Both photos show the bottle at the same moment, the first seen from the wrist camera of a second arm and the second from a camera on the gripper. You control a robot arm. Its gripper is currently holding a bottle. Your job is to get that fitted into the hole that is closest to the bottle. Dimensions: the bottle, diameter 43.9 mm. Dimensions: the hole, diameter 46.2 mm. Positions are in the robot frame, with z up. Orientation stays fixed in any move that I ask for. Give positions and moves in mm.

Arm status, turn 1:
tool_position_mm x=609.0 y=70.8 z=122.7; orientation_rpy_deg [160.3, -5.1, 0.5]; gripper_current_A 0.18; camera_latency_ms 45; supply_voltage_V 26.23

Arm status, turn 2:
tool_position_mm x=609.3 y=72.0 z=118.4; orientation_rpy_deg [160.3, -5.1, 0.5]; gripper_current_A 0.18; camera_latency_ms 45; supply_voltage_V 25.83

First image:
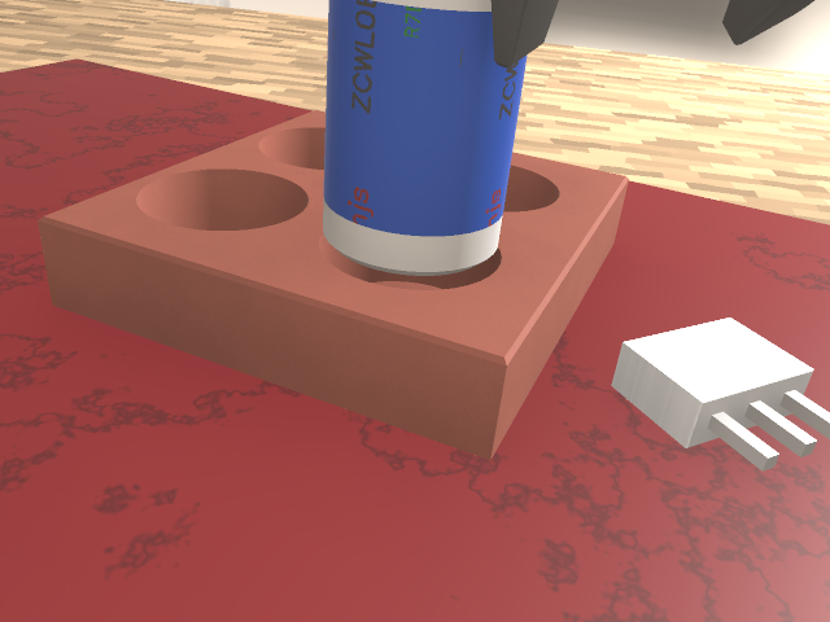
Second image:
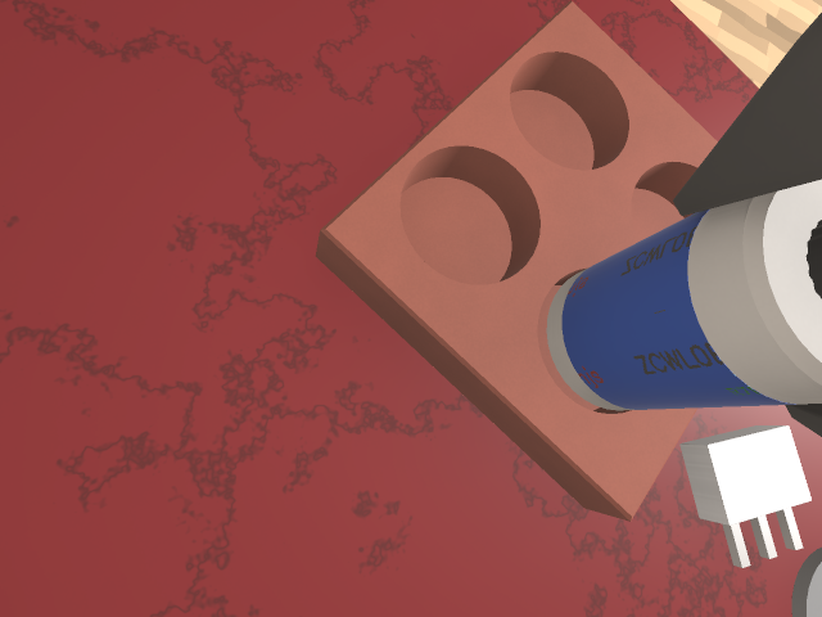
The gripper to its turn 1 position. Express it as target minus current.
x=-0.3 y=-1.2 z=4.3
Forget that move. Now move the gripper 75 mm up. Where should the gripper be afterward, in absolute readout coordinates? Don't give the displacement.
x=609.3 y=72.0 z=193.4
